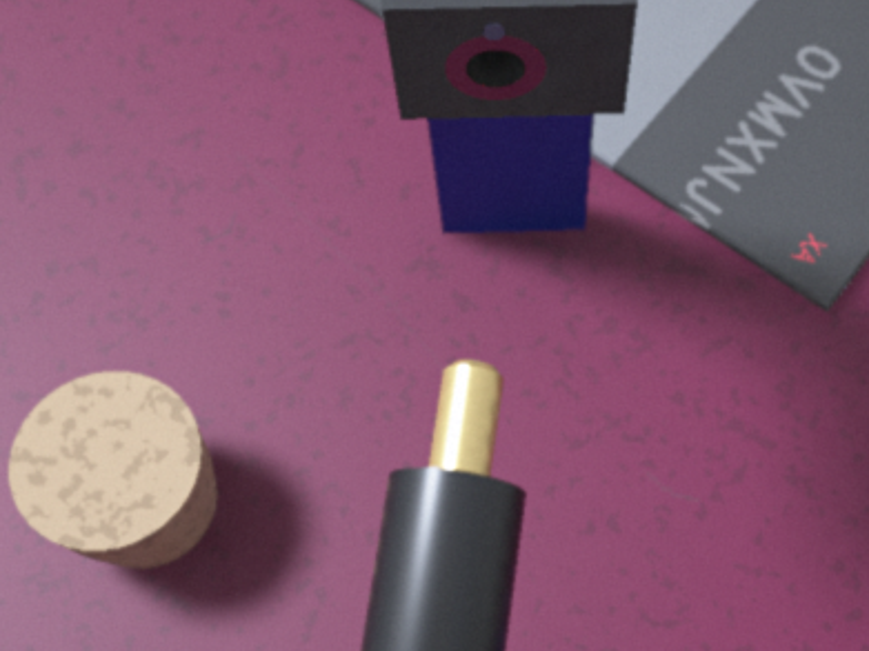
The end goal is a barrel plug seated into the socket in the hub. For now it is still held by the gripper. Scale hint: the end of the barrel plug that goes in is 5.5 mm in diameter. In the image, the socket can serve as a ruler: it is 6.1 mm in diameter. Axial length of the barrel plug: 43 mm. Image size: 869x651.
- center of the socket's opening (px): [495, 68]
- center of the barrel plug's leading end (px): [475, 367]
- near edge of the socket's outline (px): [495, 49]
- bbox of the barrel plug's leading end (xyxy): [454, 360, 496, 374]
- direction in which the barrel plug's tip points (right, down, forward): [0.12, -0.96, 0.24]
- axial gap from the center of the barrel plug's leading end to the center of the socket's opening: 33.3 mm
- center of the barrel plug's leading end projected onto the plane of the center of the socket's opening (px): [469, 60]
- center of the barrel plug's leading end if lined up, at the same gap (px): [504, 372]
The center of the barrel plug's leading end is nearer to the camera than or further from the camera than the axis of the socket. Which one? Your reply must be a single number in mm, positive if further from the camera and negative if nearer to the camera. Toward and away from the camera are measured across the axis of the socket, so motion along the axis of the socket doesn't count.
-1.3
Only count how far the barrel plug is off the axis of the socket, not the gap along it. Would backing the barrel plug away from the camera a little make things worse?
No
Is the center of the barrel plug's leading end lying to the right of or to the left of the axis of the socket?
left
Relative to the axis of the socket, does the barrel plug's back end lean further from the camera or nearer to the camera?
further
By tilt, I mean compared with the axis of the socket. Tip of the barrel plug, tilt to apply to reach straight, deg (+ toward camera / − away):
-6°
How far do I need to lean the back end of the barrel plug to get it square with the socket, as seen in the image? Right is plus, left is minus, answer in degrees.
9°
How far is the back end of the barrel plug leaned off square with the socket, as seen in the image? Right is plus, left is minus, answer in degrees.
-9°
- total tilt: 11°
